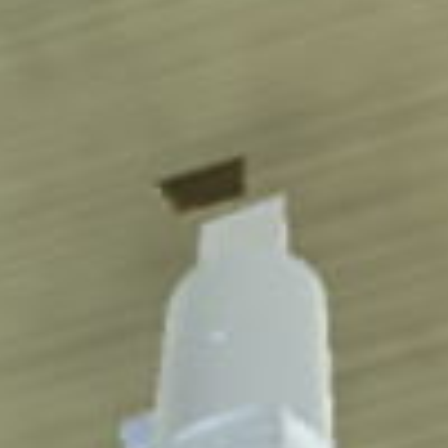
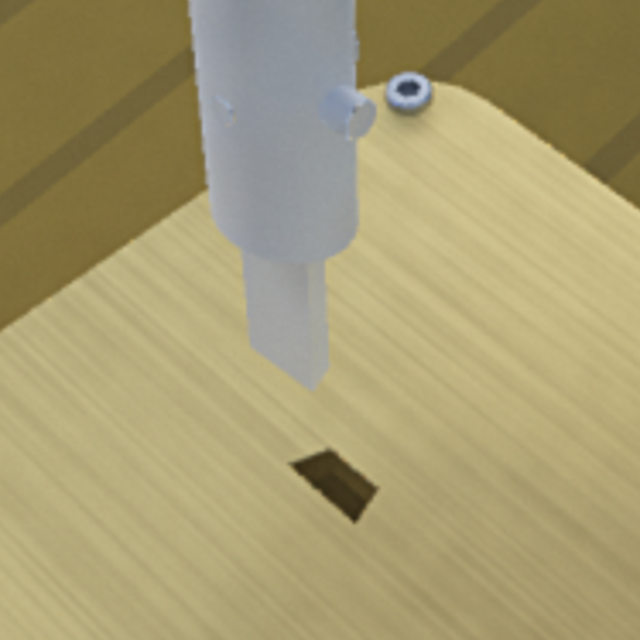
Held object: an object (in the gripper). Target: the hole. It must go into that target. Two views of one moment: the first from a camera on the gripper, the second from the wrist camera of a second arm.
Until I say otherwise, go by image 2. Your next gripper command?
Tilt the object's back end 5° to the left and 4° nearer to the camera, pivoting on its tip. Twist it 4° clockwise, as seen from its back end. Shift the object 1.8 mm to the right and 4.3 mm nearer to the camera. Then guide it straight in.
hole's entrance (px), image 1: (205, 188)
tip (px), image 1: (249, 223)
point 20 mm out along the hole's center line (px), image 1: (186, 261)
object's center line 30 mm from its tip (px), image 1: (243, 395)
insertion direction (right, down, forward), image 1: [0.08, -0.14, 0.99]
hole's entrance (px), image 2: (337, 480)
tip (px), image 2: (293, 361)
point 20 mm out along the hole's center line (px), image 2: (311, 335)
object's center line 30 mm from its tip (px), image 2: (275, 77)
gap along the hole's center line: 11.8 mm
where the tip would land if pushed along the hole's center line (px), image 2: (309, 444)
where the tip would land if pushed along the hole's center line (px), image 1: (256, 182)
